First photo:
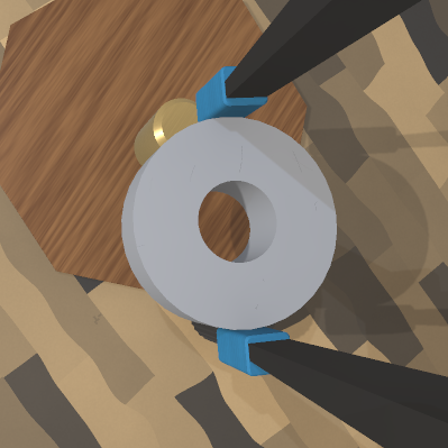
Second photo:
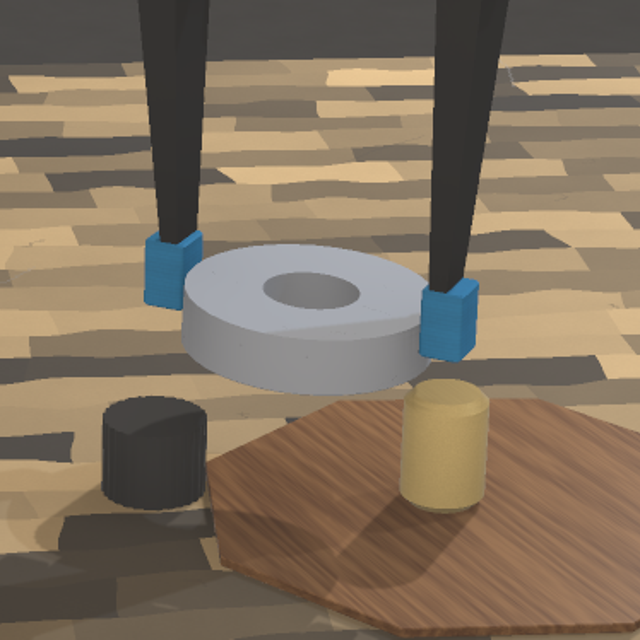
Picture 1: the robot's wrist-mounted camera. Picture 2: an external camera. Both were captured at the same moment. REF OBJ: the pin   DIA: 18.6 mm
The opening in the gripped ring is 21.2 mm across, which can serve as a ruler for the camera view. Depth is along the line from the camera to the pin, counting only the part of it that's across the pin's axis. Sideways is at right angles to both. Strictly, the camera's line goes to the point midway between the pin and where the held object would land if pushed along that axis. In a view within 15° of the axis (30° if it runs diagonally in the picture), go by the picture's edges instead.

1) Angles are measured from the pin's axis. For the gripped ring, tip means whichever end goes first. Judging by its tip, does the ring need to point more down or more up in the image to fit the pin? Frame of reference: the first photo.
up
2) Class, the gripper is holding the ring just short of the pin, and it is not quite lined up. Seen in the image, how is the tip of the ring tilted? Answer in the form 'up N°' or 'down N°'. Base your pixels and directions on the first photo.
down 2.3°
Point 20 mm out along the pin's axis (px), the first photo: (216, 99)
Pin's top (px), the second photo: (447, 391)
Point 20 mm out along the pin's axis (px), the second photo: (452, 305)
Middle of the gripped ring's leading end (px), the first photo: (215, 227)
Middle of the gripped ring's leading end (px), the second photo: (306, 344)
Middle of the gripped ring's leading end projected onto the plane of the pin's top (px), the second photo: (305, 371)
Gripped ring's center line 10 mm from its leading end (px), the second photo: (310, 302)
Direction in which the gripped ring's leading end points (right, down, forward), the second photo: [-0.09, 0.94, 0.33]
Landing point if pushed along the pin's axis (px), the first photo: (205, 229)
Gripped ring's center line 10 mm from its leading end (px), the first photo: (232, 222)
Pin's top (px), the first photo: (185, 126)
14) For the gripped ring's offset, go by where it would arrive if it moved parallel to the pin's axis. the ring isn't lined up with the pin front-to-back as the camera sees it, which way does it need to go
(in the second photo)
forward, toward the camera
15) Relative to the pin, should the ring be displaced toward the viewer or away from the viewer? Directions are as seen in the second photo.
Toward the viewer
